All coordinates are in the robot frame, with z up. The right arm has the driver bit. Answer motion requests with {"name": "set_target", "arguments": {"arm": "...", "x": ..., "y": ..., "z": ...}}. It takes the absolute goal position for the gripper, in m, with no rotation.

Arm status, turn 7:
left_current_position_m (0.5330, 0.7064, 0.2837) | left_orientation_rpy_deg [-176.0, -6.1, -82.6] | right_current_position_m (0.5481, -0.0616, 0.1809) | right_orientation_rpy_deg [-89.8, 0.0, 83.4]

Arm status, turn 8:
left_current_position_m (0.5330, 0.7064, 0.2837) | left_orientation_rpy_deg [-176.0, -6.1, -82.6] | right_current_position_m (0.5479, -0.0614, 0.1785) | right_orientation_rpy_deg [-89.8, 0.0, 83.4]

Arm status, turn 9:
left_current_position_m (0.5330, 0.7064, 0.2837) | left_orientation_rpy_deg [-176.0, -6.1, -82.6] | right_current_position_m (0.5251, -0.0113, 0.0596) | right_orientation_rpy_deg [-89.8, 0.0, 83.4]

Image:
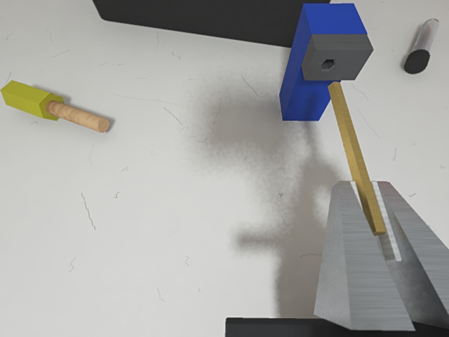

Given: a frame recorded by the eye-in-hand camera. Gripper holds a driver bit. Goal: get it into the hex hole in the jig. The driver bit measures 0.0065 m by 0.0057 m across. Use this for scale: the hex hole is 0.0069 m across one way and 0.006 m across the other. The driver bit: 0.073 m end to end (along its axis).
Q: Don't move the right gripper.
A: {"name": "set_target", "arguments": {"arm": "right", "x": 0.5251, "y": -0.0113, "z": 0.0596}}
